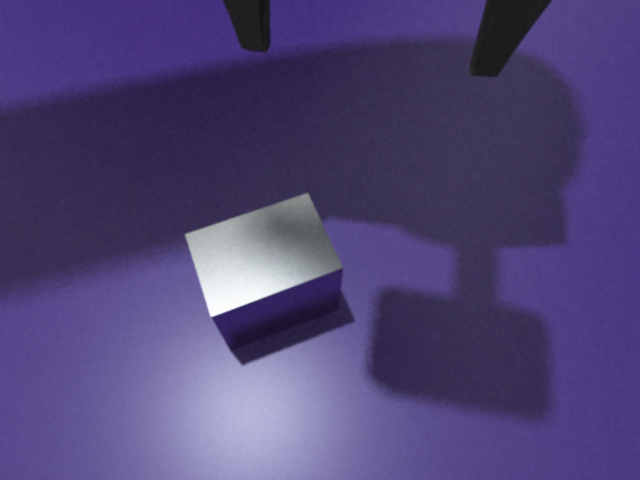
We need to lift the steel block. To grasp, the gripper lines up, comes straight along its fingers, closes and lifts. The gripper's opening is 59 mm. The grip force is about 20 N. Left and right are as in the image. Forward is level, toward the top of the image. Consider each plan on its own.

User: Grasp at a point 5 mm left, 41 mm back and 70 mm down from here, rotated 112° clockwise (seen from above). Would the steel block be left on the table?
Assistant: Yes

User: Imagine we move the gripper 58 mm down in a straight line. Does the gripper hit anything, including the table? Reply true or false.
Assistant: false

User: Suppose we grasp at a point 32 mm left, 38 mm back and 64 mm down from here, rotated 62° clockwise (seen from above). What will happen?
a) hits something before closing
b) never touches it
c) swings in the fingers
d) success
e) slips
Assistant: d

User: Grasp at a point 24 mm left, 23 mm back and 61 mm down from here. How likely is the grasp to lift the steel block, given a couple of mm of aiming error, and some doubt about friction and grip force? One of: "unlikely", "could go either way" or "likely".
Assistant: unlikely

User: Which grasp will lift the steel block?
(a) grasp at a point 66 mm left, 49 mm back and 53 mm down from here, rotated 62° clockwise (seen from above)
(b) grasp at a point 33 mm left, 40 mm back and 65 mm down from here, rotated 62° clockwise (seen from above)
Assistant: (b)

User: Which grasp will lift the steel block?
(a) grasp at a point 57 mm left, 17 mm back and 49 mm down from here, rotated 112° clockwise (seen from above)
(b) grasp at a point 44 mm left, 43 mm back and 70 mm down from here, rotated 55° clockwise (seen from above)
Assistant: (b)

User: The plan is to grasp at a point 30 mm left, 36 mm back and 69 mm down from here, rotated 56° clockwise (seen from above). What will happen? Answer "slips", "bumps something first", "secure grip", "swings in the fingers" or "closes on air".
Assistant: secure grip

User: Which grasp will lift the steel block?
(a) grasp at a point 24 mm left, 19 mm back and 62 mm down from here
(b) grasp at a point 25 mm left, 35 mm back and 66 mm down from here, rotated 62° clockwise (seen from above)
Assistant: (b)

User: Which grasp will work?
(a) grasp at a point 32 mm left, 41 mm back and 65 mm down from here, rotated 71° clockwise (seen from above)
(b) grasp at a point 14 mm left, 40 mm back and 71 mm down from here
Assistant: (a)

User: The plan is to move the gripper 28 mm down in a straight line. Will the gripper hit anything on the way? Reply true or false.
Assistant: false
